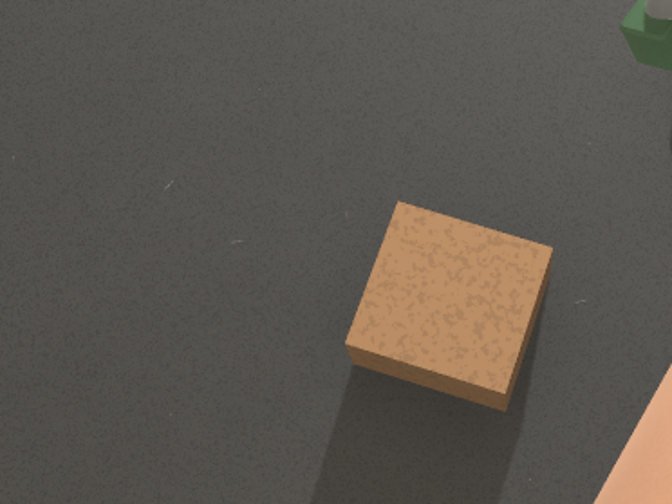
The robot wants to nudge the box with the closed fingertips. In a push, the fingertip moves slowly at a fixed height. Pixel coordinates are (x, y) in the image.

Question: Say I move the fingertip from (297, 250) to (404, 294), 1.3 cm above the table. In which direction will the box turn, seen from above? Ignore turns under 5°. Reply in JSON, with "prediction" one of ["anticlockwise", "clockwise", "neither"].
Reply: {"prediction": "neither"}
